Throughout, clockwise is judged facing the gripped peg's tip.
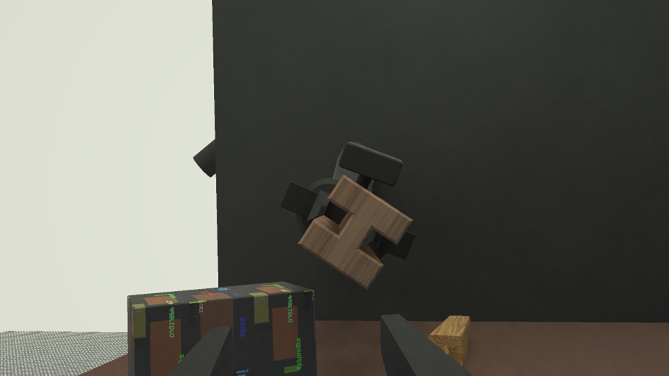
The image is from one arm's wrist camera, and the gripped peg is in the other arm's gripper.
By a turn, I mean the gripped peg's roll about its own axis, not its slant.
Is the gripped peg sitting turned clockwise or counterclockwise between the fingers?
clockwise
